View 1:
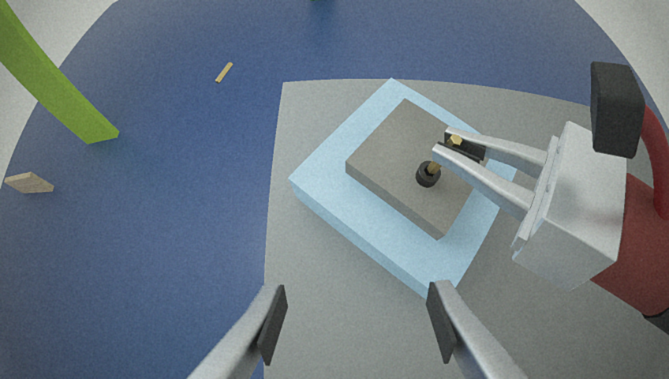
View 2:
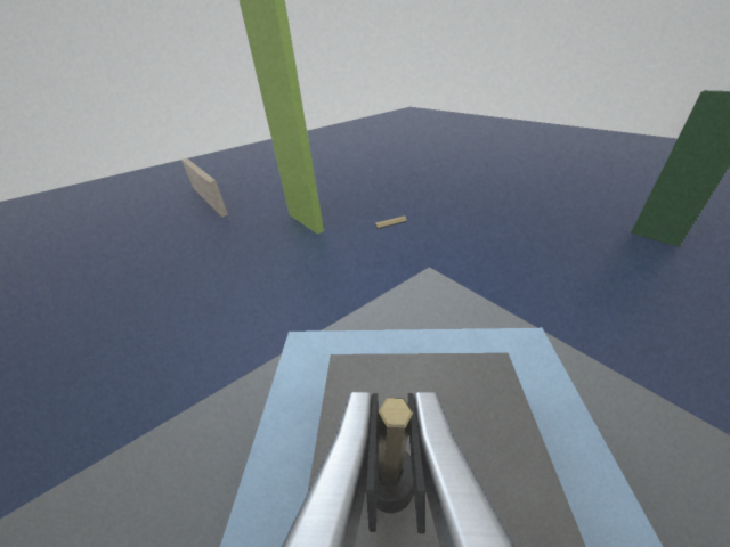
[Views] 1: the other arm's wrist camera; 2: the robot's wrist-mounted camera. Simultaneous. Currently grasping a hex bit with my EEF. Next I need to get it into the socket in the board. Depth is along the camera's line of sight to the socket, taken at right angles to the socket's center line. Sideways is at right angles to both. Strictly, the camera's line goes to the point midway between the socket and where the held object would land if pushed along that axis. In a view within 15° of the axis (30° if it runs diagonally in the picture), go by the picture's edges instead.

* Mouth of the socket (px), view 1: (430,170)
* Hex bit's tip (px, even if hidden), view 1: (431,169)
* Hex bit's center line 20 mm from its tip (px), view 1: (441,158)
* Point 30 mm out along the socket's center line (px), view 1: (440,153)
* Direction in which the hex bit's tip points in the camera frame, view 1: [-0.06, 0.39, 0.92]
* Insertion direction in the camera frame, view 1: [0.04, 0.39, 0.92]
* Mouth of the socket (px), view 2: (389,470)
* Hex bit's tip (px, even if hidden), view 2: (388,468)
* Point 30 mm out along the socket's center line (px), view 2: (386,431)
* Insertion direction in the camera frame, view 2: [0.07, 0.80, 0.60]
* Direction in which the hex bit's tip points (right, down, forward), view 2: [0.01, 0.75, 0.66]
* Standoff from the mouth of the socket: 3.4 mm
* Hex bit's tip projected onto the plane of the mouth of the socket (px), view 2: (389,472)
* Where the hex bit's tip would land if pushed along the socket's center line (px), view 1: (430,171)
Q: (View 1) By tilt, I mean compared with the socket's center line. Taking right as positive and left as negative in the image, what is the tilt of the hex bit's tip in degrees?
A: -5°
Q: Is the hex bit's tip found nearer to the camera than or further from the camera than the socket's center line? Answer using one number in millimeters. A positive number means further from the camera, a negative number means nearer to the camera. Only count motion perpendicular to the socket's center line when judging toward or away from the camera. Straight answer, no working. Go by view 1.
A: 0.0
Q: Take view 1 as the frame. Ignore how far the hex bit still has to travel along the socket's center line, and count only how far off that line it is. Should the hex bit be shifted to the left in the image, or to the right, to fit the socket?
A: It should be shifted to the left.
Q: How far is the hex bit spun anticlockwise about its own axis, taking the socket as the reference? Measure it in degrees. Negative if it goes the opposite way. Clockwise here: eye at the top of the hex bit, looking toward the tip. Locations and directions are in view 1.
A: 0
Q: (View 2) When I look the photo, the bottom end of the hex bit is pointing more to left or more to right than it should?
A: left
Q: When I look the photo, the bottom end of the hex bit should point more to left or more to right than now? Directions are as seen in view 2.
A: right
